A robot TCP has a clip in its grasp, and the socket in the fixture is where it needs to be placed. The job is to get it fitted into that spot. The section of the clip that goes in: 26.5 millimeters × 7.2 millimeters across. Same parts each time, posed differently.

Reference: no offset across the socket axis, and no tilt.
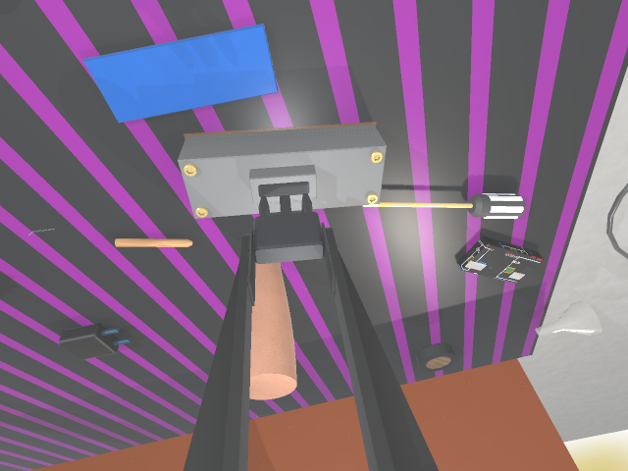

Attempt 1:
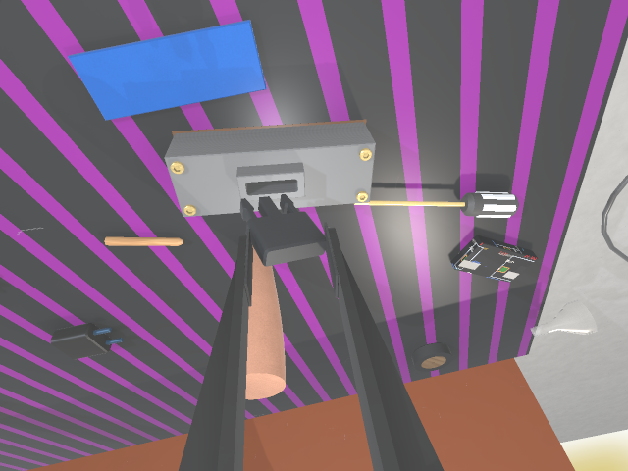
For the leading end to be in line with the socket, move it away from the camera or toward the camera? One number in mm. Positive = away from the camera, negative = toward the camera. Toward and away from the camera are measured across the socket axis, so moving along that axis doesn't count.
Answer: -1.1
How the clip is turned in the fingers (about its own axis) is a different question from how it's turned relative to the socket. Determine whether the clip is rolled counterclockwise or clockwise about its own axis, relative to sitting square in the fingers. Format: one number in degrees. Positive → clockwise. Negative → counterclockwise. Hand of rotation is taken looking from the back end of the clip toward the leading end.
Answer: 12.3
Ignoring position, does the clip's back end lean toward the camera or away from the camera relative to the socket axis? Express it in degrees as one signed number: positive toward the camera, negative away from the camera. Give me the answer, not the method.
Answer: -0.8
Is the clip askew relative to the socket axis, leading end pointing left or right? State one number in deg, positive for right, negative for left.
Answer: -20.7
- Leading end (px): [263, 202]
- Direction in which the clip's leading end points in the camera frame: [-0.45, -0.60, 0.66]

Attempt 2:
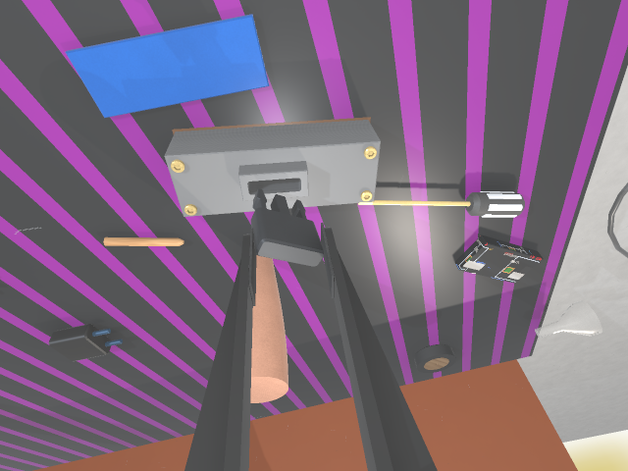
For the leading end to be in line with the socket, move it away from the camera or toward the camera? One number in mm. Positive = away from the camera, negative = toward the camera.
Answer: -3.9
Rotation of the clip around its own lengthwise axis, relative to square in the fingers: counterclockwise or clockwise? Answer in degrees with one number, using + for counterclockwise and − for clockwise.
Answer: -27.7
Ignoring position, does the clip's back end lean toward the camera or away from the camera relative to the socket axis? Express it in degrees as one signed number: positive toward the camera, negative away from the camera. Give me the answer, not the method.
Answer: -1.0
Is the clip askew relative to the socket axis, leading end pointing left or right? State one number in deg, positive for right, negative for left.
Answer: -6.6
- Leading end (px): [277, 200]
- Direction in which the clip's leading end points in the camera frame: [-0.22, -0.64, 0.74]

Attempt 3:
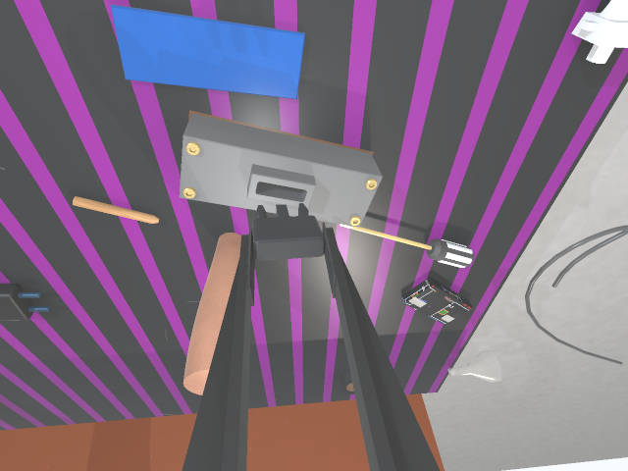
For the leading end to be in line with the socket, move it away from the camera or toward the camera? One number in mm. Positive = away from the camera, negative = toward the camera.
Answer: -2.8
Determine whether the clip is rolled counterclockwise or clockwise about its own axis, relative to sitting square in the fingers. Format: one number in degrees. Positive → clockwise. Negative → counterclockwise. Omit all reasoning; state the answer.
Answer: 4.0
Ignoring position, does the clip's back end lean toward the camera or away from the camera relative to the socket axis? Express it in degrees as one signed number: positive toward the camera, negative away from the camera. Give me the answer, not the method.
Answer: 11.3
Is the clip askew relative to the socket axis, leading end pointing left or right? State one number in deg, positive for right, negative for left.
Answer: -4.0
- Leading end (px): [281, 210]
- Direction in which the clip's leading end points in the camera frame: [-0.18, -0.47, 0.87]

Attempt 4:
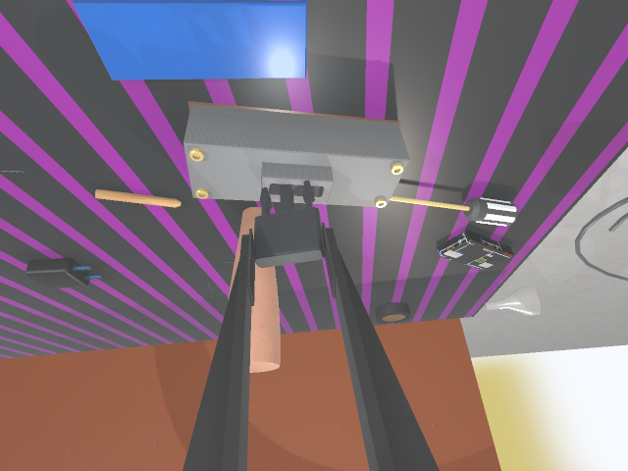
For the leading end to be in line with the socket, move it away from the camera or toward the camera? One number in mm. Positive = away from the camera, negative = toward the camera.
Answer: 2.0
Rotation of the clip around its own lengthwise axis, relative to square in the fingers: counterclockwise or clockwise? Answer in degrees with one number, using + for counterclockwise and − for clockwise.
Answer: 10.0
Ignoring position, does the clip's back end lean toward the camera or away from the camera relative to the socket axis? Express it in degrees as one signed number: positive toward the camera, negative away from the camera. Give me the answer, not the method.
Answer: 0.0
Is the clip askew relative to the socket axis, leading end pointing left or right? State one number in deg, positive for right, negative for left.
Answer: 0.0
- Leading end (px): [286, 188]
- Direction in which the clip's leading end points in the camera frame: [-0.07, -0.82, 0.57]

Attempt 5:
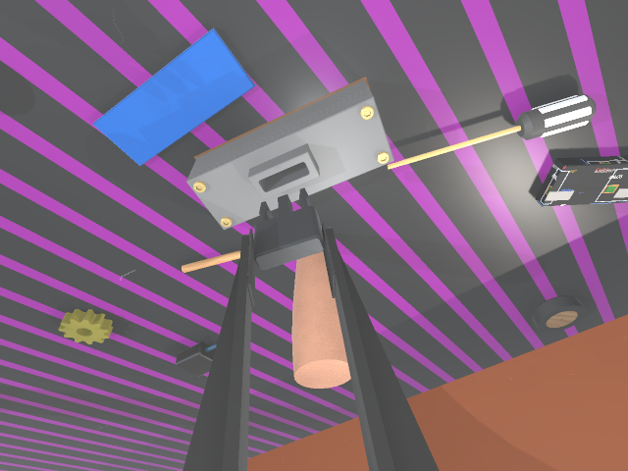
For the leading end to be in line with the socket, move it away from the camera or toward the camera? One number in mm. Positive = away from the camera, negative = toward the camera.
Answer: -5.9
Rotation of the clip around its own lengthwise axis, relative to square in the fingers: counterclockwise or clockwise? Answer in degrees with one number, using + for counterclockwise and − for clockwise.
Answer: 17.1
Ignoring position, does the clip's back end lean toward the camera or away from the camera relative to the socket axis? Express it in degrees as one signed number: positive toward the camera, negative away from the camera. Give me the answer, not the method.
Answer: -0.9
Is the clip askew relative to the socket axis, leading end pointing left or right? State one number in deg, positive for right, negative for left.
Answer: -3.7
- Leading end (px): [285, 200]
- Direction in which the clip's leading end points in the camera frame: [-0.11, -0.64, 0.76]

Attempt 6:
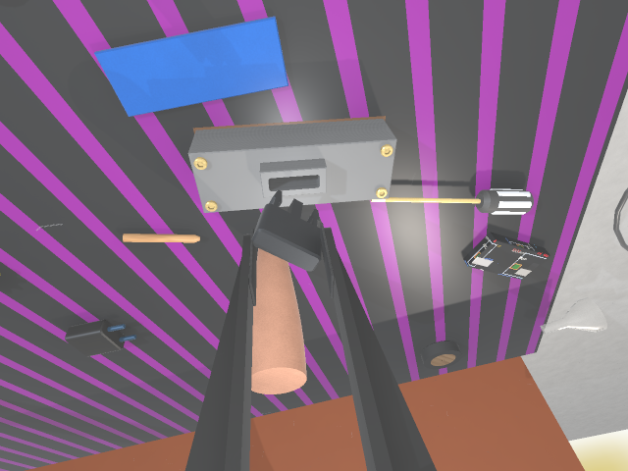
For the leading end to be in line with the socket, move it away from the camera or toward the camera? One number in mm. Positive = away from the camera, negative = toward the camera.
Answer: -5.8
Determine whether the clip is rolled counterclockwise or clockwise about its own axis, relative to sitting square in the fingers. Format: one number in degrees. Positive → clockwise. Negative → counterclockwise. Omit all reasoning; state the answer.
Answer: 31.1
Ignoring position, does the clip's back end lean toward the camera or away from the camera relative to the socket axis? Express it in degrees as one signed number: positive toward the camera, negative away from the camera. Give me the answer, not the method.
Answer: 6.9
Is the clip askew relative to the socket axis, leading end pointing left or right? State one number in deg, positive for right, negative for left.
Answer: 8.9
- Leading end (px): [295, 205]
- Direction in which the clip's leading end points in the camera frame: [0.05, -0.55, 0.83]

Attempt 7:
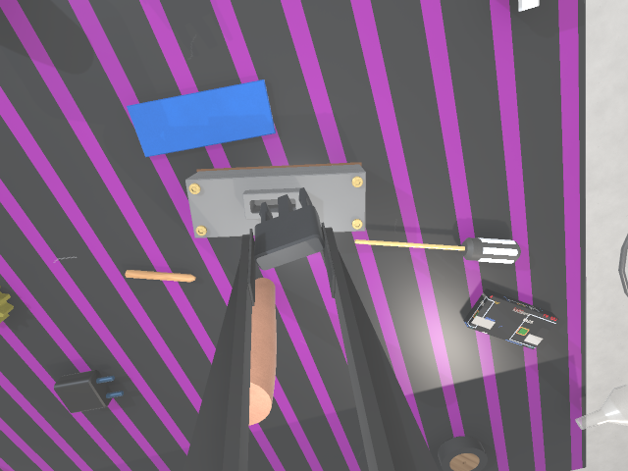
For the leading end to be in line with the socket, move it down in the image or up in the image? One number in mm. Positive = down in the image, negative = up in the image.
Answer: 11.0
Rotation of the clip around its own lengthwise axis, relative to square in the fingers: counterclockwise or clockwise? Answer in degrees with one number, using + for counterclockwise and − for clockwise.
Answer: 19.0
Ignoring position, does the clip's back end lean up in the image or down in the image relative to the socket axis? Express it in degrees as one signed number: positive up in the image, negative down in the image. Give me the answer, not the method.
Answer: -19.3
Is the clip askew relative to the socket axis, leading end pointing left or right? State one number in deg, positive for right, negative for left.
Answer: -5.6
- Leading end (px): [285, 200]
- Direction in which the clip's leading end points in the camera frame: [-0.11, -0.64, 0.76]
